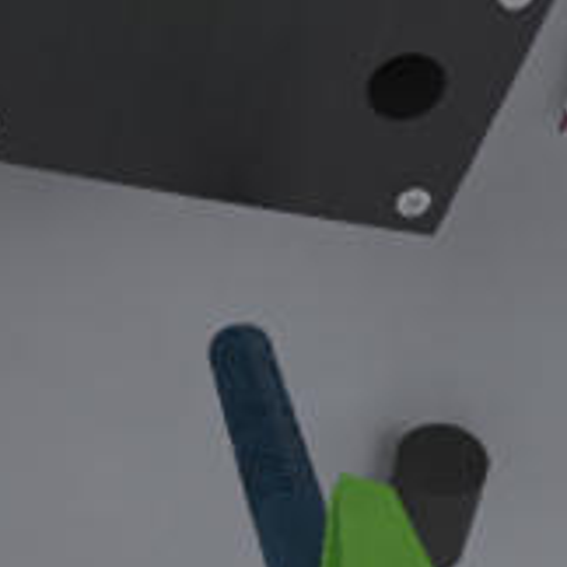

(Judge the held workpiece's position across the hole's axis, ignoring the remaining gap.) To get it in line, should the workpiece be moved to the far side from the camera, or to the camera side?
To the camera side, 25.3 mm.

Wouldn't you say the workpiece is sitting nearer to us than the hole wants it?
No

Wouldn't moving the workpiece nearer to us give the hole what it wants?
Yes

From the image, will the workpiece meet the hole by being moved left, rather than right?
No

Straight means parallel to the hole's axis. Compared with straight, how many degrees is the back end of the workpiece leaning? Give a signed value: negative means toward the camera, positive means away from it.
-9°

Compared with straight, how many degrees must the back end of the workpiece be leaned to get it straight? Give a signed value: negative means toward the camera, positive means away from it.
+9°

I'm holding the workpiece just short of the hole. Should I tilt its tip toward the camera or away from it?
Toward the camera.

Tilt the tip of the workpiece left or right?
Right

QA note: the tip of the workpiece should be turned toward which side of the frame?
Right
